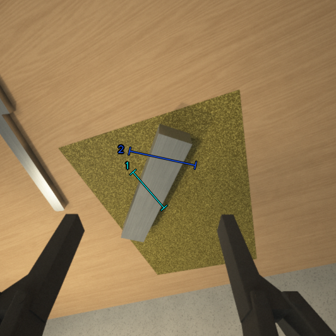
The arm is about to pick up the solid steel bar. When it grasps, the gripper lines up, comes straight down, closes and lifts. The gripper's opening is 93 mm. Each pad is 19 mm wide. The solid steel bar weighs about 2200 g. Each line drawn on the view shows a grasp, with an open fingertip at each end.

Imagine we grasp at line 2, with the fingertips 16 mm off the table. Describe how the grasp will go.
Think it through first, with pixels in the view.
Open fingertips: (129, 151) and (195, 165)
Way in: clear.
The fingers overlap it by 13 mm from their tips.
Width at the pads: 44 mm
Once gripped, the pads press on it about 5° from head-on.
Weight: about 2200 g
Center of mass: (150, 193), 72 mm horizontally from the middle of where it's gripped
That's more twist than the pads can resist.
Answer: It swings in the fingers, since they grip too far from its center of mass.
